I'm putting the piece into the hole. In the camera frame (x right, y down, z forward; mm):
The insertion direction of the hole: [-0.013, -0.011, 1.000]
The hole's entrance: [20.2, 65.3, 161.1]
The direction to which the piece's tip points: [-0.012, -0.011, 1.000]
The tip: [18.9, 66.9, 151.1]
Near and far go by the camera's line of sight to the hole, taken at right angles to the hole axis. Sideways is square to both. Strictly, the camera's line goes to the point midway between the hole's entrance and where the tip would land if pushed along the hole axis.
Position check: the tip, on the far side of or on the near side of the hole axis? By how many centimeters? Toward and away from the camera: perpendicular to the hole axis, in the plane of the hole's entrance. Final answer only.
Far side, 0.10 cm
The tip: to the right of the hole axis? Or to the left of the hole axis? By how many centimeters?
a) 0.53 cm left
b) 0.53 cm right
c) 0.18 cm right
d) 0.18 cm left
d
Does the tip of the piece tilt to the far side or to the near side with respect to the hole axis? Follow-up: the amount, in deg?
0 degrees
